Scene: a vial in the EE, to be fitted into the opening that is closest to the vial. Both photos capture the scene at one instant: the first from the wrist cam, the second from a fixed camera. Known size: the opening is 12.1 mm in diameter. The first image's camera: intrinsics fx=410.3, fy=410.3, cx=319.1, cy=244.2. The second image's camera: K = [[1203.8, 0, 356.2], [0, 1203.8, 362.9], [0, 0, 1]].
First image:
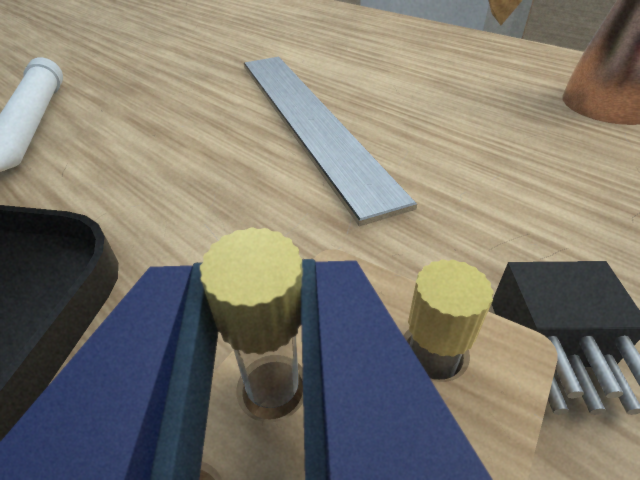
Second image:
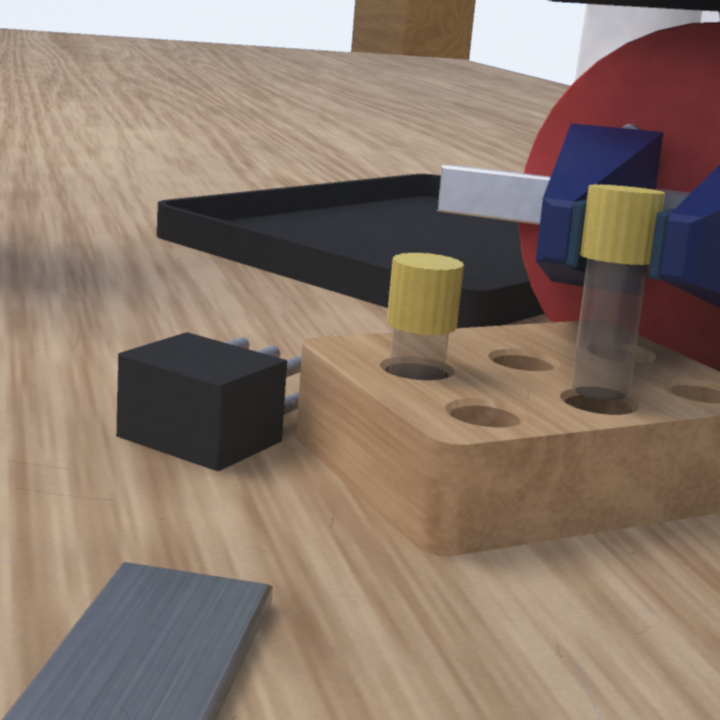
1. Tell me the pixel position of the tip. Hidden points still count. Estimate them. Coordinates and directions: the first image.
x=272, y=383
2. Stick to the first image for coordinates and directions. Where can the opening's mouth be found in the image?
x=272, y=386
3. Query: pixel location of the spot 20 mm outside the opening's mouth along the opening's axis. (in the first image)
x=258, y=327
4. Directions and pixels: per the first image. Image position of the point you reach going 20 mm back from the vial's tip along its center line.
x=262, y=330
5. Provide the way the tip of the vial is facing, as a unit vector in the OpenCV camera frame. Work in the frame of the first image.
[-0.01, 0.67, 0.74]
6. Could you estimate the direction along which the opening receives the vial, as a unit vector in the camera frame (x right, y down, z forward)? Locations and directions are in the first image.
[0.03, 0.72, 0.69]
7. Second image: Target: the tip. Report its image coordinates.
x=599, y=393
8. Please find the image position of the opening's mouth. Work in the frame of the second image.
x=599, y=401
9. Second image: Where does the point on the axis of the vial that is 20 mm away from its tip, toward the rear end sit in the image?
x=614, y=283
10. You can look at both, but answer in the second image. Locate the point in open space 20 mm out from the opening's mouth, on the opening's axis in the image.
x=615, y=293
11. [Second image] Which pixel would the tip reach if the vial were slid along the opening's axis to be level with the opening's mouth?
x=598, y=400
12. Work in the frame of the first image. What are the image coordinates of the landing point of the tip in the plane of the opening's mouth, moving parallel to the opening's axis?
x=273, y=386
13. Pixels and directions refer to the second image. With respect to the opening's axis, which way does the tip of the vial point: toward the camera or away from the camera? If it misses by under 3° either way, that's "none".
toward
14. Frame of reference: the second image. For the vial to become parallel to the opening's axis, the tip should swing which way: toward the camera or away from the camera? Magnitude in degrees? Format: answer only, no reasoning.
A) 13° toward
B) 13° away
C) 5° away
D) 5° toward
C
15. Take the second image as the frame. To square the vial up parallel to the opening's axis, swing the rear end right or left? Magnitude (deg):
right, 1°
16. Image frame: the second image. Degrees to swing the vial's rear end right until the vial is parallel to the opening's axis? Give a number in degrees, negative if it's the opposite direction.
1
